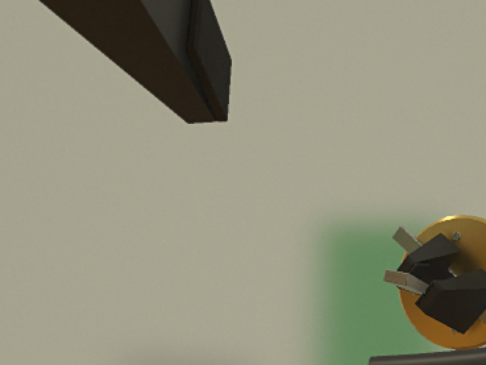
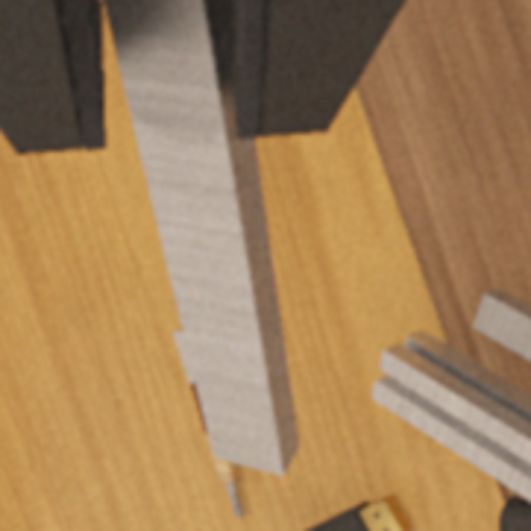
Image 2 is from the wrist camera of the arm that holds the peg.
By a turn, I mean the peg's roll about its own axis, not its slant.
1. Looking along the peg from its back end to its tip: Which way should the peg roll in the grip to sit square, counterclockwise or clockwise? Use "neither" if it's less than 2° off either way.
counterclockwise

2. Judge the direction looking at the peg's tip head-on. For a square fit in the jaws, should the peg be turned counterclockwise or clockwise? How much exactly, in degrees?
clockwise, 30°

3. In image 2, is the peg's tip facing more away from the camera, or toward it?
away

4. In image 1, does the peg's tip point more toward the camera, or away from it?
toward

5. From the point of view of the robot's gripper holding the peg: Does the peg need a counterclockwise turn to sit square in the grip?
yes

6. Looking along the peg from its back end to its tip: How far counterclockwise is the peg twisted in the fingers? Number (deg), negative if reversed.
-30
